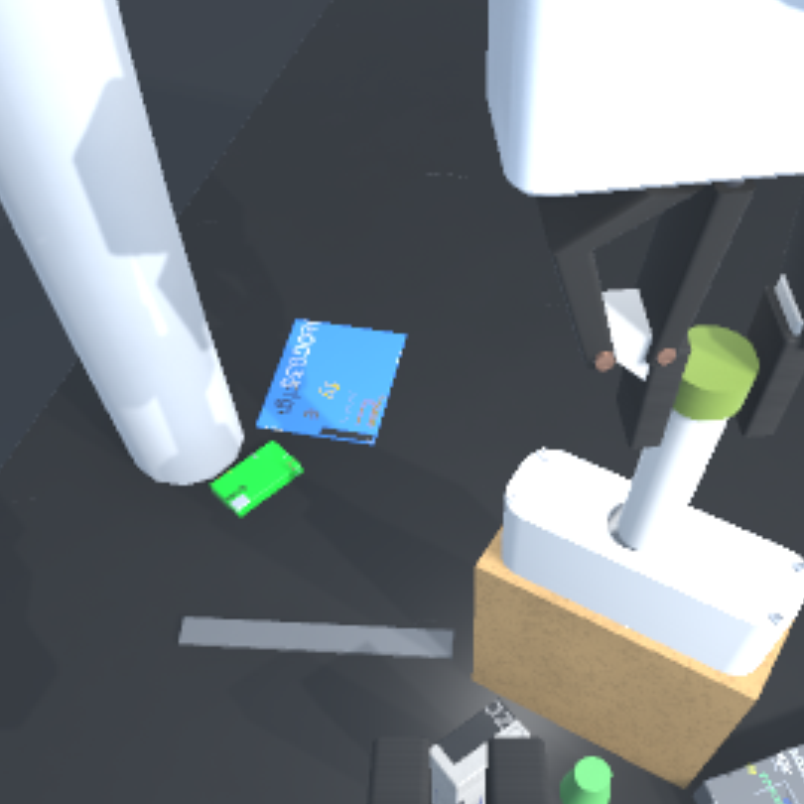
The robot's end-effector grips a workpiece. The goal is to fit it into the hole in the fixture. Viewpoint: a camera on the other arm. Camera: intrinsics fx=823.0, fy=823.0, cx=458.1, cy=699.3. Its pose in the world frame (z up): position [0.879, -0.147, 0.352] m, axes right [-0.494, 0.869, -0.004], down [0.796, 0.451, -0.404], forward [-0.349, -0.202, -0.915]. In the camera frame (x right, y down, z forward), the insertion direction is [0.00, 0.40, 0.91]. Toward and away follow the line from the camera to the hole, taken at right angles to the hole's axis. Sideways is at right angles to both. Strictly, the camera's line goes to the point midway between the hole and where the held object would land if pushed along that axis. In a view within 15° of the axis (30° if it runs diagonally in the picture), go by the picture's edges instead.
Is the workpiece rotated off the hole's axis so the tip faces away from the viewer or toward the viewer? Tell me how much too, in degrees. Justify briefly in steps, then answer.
Tip at (644, 530)
50 mm back along its center line: (686, 428)
If it were straight, that would be at (679, 428)
The difference has a component of 2.1 px away from the viewer
At about 2.66 px/mm, that's 2.1 / 2.66 = 0.8 mm
Its rear end leans asin(0.8 / 50) = 1° that way, so its tip points toward the viewer
Answer: toward, 1°
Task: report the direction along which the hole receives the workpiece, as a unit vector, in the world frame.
[0.00, 0.00, -1.00]
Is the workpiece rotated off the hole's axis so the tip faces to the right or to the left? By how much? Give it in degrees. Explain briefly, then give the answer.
Tip at (644, 530)
50 mm back along its center line: (686, 428)
If it were straight, that would be at (679, 428)
The difference has a component of 5.9 px to the right
At about 3.48 px/mm, that's 5.9 / 3.48 = 1.7 mm
Its rear end leans asin(1.7 / 50) = 2° that way, so its tip points to the left
Answer: left, 2°
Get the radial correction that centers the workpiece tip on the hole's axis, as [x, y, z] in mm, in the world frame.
[-4.5, -3.5, 0.0]
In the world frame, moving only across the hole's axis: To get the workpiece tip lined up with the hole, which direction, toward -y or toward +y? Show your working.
Move to the right ≈ -2.7 mm, along [-0.16, 0.99, 0.00]
Move away from the viewer ≈ 5.0 mm, along [-0.99, -0.16, 0.00]
y: -2.7 × 0.99 + 5.0 × -0.16 = -3.5 mm
Answer: -y
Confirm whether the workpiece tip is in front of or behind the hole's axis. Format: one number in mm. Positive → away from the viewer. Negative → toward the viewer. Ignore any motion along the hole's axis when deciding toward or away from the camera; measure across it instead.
-5.0
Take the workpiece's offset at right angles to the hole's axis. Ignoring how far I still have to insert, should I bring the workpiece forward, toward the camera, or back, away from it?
I should bring it back.
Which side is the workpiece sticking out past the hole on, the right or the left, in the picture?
right
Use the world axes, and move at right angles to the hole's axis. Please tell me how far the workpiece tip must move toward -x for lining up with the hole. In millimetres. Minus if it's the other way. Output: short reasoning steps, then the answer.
Move to the right ≈ -2.7 mm, along [-0.16, 0.99, 0.00]
Move away from the viewer ≈ 5.0 mm, along [-0.99, -0.16, 0.00]
x: -2.7 × -0.16 + 5.0 × -0.99 = -4.5 mm
Answer: 4.5
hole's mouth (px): (638, 525)
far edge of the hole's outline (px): (646, 501)
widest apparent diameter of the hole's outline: 63 px
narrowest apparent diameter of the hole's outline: 51 px
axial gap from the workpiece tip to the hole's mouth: 4.9 mm
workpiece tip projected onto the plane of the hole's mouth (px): (642, 538)
